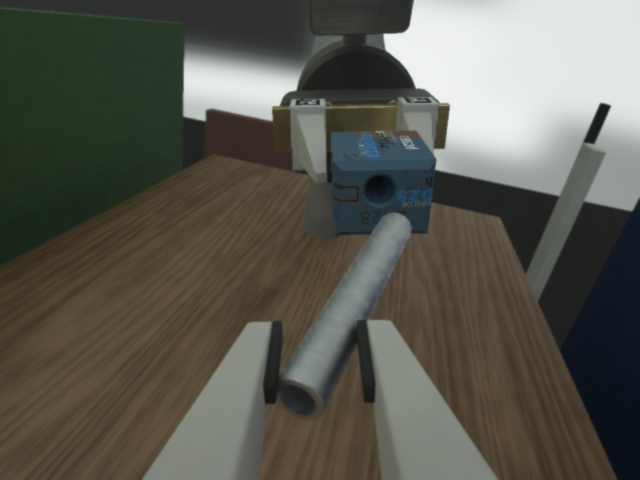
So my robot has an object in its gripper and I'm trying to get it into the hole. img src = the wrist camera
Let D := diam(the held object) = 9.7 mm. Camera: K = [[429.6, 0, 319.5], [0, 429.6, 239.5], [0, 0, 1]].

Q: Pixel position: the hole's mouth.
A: (380,191)

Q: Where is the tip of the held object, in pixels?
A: (394,227)

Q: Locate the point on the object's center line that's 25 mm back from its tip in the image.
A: (369,272)

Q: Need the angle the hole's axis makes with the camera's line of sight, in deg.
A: 25

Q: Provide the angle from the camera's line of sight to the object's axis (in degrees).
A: 30

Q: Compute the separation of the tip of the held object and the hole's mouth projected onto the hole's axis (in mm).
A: 21.7

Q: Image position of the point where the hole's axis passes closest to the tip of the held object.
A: (389,221)

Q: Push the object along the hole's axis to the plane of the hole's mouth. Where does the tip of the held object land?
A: (384,197)

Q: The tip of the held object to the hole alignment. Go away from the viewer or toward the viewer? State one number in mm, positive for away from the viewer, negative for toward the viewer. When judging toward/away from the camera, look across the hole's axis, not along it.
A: -2.6

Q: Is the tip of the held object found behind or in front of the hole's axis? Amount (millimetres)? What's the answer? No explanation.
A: 2.6 mm behind

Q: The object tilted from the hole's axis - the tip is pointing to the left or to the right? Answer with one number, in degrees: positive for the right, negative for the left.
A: 21

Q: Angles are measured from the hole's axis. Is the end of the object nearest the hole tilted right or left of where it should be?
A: right

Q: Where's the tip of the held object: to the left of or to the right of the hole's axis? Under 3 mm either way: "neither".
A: neither

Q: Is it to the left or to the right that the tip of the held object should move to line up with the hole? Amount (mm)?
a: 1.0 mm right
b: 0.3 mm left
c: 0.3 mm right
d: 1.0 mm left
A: d
